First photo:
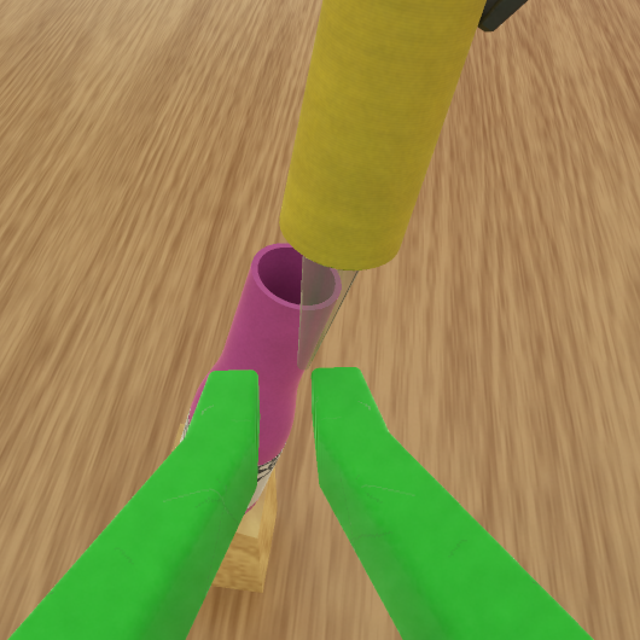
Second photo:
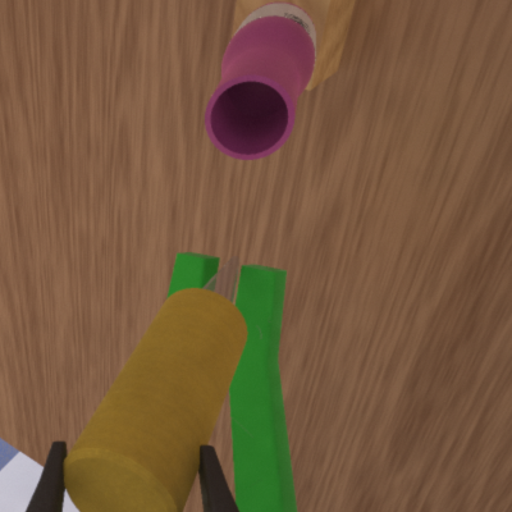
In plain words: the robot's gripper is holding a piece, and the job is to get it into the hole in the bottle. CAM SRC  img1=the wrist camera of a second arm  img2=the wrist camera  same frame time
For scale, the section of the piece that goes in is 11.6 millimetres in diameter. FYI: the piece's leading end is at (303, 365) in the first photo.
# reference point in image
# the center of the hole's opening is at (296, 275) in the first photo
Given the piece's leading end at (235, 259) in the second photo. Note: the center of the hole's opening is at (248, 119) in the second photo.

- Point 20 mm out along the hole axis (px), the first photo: (322, 211)
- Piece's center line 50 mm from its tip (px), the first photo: (364, 140)
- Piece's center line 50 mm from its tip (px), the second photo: (180, 370)
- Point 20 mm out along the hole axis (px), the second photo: (238, 146)
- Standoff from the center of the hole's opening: 10.2 mm
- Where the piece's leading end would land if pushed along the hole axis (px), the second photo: (240, 241)
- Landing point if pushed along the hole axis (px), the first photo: (289, 396)
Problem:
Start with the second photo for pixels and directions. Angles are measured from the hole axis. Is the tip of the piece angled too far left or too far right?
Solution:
Too far right
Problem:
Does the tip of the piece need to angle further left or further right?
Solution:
Further left
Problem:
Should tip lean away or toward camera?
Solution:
toward
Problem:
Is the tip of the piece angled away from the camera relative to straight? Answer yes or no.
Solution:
yes
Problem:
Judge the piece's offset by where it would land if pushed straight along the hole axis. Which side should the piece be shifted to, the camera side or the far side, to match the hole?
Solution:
The camera side, 35.5 mm.
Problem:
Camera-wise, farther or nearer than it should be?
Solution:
Farther
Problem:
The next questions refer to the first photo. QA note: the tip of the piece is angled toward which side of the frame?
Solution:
Right
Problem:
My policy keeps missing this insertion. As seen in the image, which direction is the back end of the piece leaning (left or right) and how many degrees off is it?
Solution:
Left, 6 degrees
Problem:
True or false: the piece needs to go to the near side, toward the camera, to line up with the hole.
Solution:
False
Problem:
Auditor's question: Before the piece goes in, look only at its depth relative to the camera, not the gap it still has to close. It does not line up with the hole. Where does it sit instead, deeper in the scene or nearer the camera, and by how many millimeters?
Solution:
Nearer the camera, 35.1 mm
